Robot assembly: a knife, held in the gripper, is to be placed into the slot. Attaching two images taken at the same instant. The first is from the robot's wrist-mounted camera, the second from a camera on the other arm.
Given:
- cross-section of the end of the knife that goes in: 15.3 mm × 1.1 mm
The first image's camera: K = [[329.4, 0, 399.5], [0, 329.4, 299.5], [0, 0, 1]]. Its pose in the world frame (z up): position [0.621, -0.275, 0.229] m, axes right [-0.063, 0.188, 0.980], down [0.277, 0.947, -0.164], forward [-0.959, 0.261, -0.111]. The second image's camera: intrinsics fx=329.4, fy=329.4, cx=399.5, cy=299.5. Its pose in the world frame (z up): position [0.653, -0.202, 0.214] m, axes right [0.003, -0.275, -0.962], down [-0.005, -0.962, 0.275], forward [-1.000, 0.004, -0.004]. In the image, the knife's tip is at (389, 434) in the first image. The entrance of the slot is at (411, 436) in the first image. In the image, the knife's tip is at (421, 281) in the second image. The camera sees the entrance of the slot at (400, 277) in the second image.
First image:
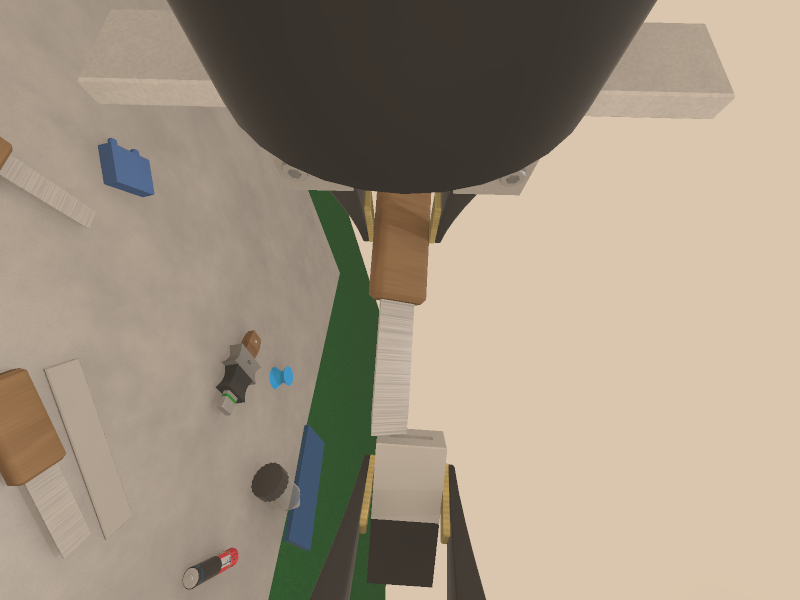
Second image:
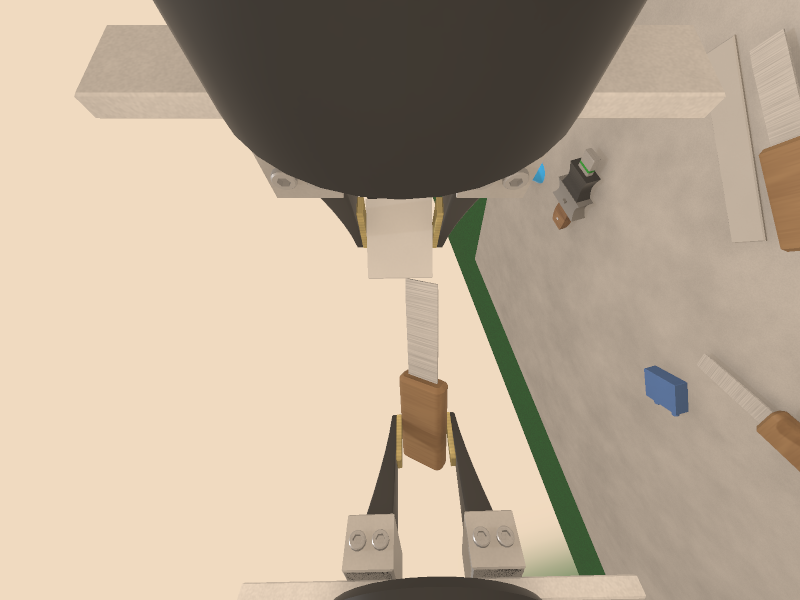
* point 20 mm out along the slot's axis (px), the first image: (415, 387)
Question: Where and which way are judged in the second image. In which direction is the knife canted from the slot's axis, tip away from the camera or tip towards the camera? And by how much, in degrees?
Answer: 20° towards
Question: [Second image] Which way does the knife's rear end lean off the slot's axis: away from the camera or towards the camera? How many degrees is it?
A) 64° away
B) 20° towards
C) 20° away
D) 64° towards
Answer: C
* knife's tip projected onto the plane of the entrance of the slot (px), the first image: (388, 438)
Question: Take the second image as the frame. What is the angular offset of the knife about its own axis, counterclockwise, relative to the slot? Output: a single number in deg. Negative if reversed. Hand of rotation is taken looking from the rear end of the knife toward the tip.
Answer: 30
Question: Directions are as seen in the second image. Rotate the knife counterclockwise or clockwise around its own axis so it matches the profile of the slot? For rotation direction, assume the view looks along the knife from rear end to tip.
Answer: clockwise
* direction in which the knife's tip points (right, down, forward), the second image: [-0.04, -0.89, -0.44]
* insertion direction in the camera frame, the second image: [-0.02, -0.99, -0.11]
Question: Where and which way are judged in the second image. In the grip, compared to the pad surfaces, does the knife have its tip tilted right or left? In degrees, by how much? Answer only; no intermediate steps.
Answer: 2° right
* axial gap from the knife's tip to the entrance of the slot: 1.4 mm
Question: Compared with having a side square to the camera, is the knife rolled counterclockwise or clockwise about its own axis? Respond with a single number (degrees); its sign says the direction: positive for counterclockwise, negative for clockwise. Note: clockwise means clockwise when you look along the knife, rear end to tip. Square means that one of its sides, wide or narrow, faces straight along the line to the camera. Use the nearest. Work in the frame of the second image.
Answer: 29
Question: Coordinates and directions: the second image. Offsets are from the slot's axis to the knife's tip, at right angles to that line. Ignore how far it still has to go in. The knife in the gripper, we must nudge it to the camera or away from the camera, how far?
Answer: Away from the camera, 2.1 mm.
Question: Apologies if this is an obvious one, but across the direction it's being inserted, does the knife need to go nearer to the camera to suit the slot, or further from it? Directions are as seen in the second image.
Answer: further
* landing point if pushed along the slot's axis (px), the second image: (421, 277)
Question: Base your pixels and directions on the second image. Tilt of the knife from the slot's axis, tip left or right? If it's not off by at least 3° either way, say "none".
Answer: none
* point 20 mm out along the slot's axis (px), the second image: (401, 325)
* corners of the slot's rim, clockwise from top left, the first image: (389, 433), (432, 436), (433, 440), (389, 436)
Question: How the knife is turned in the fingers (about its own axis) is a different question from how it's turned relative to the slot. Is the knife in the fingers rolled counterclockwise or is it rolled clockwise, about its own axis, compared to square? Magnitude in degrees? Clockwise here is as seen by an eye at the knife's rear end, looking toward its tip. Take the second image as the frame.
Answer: 31° counterclockwise
